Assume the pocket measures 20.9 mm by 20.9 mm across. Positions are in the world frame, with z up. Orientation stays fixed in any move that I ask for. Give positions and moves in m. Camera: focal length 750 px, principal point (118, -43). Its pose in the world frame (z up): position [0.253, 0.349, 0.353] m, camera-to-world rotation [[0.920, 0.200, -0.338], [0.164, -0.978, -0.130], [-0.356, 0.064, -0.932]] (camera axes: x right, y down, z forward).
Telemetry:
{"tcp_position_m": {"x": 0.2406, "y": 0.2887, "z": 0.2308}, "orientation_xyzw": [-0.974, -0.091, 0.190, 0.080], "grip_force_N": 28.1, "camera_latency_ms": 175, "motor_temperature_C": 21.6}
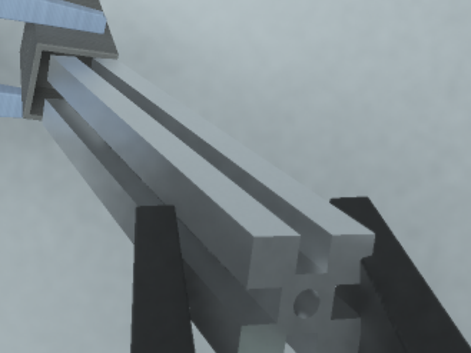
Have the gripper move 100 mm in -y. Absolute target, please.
{"x": 0.2406, "y": 0.1887, "z": 0.2308}
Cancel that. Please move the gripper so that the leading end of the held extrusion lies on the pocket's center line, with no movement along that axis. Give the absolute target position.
{"x": 0.2389, "y": 0.2870, "z": 0.2316}
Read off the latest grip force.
28.1 N
